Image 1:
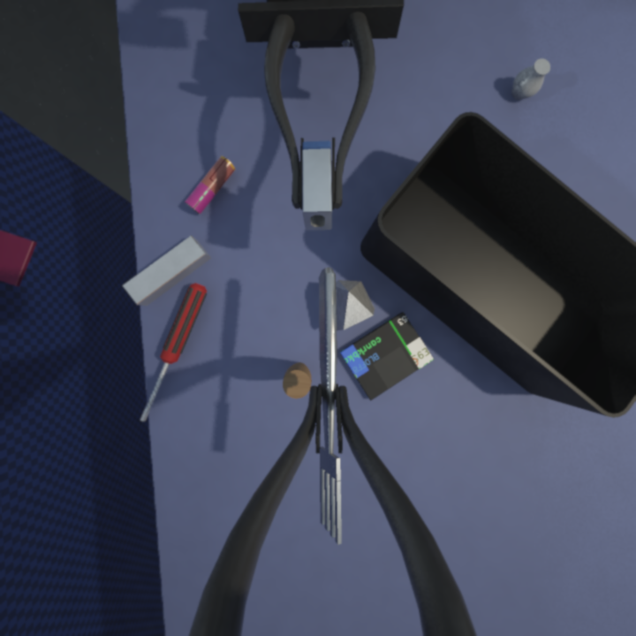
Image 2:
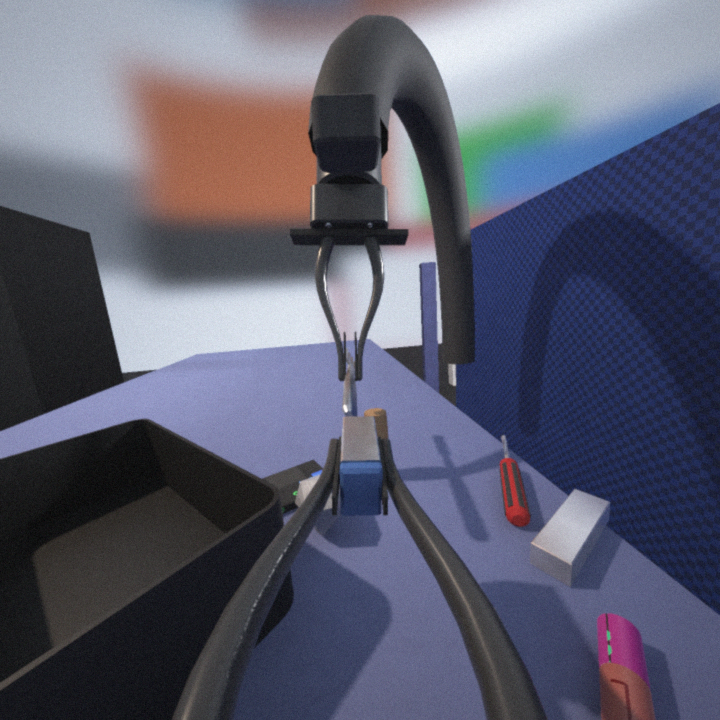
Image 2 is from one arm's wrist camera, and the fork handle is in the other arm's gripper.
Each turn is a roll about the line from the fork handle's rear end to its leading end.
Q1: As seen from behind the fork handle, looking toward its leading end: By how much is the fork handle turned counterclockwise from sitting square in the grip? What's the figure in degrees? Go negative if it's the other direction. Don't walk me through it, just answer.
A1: -28
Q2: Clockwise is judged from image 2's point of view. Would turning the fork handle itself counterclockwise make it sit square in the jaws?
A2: No
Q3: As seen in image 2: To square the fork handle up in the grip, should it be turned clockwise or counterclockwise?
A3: Clockwise
